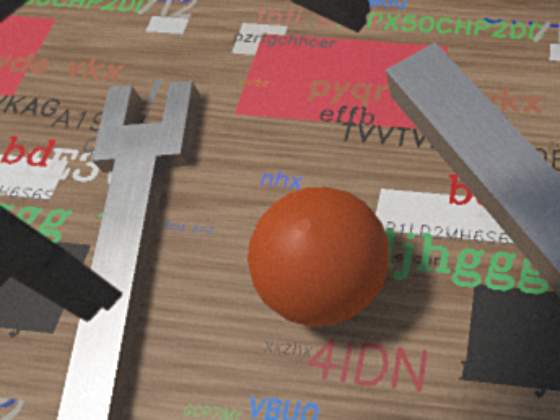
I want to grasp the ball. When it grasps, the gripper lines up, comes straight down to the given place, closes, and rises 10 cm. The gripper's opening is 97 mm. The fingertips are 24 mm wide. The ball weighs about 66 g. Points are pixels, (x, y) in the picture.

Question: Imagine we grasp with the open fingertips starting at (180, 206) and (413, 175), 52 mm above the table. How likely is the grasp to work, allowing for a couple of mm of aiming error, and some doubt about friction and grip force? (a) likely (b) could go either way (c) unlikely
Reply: c
